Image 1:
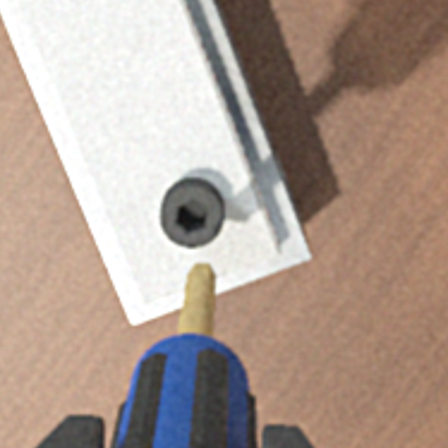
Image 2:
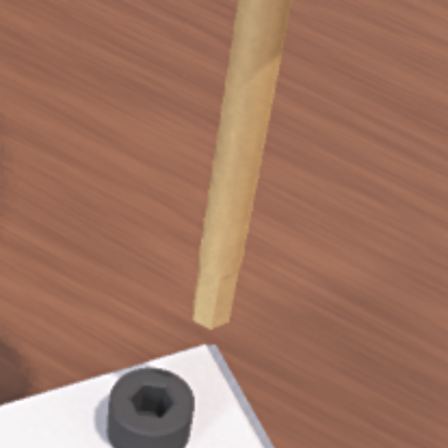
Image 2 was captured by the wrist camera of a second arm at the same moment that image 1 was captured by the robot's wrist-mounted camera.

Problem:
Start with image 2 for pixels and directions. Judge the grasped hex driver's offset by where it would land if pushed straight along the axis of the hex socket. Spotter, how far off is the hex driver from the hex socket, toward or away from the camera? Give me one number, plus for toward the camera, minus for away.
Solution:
-3.0 mm
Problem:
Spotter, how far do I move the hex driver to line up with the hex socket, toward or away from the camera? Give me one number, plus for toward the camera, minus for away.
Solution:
+3.0 mm
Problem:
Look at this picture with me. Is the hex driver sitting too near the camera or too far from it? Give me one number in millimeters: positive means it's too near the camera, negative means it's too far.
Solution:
-3.0 mm
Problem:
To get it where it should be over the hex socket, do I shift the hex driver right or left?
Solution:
left
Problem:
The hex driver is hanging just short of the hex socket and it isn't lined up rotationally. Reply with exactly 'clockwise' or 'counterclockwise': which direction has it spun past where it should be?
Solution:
clockwise
